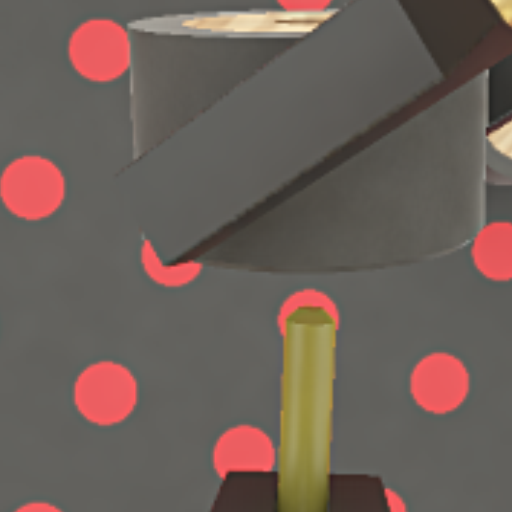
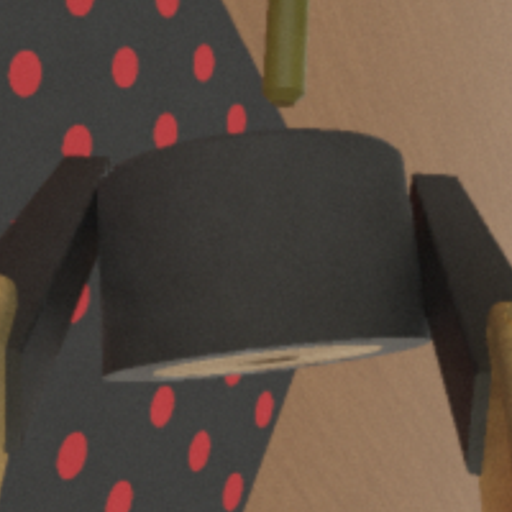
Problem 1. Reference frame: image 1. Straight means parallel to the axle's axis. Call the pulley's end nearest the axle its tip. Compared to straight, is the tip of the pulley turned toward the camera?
No
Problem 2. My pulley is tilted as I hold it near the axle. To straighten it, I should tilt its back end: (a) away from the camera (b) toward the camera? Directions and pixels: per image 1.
a
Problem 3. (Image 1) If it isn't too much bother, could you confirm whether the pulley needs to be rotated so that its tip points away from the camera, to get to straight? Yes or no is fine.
No
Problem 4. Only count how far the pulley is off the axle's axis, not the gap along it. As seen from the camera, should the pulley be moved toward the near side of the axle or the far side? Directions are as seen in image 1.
near
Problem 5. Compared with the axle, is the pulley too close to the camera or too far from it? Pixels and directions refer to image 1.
Too far
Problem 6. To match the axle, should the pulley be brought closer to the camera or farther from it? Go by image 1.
Closer
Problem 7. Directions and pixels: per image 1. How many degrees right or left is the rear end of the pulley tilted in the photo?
3° left.
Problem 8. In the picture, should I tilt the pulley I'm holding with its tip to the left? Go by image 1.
Yes
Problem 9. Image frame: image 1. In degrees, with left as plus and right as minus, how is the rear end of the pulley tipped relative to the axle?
+3°
